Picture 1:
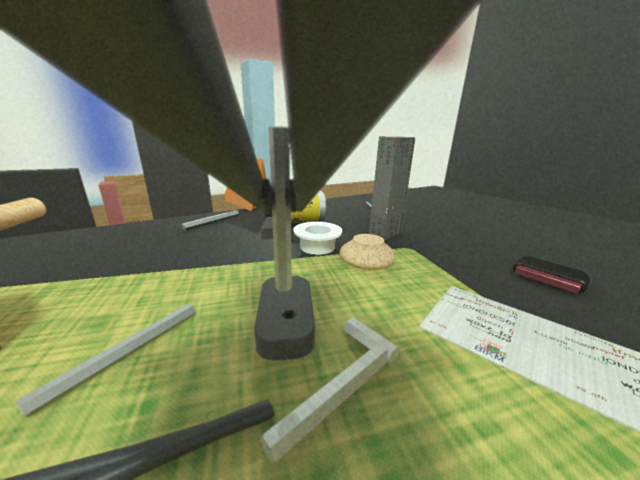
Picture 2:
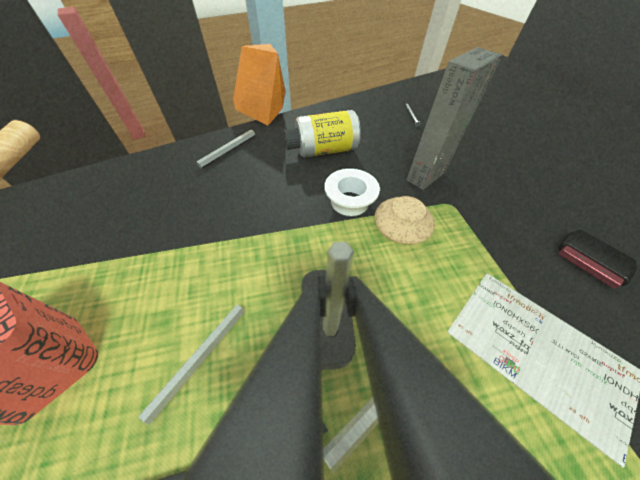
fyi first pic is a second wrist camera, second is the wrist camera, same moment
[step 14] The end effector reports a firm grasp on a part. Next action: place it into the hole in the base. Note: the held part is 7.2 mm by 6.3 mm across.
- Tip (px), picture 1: (283, 288)
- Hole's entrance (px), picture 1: (289, 314)
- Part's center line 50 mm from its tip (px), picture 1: (280, 172)
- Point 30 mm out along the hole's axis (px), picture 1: (288, 259)
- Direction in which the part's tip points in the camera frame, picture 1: [-0.03, 0.93, 0.37]
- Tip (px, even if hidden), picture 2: (330, 329)
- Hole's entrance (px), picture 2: (331, 330)
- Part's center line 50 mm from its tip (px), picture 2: (337, 278)
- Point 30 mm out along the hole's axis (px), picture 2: (335, 308)
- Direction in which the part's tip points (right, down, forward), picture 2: [-0.01, 0.60, 0.80]
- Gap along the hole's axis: 18.3 mm
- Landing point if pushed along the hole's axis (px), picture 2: (328, 340)
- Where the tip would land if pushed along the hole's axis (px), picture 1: (284, 321)
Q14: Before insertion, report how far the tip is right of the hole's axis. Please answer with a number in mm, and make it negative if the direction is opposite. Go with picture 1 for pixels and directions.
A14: -2.2
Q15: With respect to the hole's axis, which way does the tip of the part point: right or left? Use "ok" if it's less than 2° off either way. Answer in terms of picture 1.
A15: ok
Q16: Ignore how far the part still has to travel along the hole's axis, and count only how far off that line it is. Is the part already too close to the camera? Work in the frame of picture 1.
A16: Yes
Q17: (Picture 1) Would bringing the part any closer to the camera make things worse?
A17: Yes
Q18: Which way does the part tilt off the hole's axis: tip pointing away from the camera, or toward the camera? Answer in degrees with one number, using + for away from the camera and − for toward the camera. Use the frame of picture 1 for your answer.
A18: 0
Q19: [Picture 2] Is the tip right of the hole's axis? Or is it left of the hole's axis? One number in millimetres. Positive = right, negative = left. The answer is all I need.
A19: -0.8
